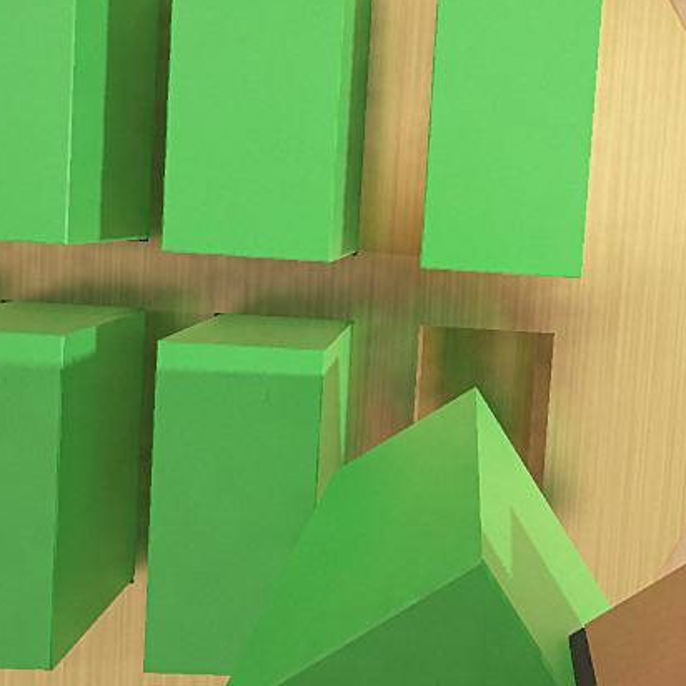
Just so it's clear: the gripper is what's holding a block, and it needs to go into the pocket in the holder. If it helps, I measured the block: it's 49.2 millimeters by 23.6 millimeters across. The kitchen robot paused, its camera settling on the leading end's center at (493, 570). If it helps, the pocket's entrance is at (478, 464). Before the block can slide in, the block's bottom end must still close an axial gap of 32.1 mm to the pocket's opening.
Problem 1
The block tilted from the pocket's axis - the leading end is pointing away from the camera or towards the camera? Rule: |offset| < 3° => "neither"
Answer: neither
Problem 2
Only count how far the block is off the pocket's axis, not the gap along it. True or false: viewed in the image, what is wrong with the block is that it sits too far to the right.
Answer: True
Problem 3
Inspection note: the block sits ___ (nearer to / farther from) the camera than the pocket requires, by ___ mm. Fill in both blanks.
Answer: Farther from, 5.8 mm
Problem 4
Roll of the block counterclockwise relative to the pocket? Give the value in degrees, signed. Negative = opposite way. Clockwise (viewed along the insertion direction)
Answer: +35
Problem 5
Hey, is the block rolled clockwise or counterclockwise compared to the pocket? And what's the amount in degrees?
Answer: 35° counterclockwise
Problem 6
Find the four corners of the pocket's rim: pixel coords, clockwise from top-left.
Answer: (419, 325), (554, 333), (534, 598), (402, 593)
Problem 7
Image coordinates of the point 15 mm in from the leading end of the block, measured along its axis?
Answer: (497, 623)
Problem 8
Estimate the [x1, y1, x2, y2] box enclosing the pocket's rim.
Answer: [402, 325, 554, 598]
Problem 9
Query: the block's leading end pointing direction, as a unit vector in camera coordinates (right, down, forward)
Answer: [-0.05, -0.08, 1.00]
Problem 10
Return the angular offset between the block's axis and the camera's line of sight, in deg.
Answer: 25
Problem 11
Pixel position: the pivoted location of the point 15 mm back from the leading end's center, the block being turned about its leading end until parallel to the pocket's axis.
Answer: (499, 621)
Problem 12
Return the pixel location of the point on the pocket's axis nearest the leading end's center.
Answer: (484, 532)
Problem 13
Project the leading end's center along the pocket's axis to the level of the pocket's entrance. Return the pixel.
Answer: (485, 494)
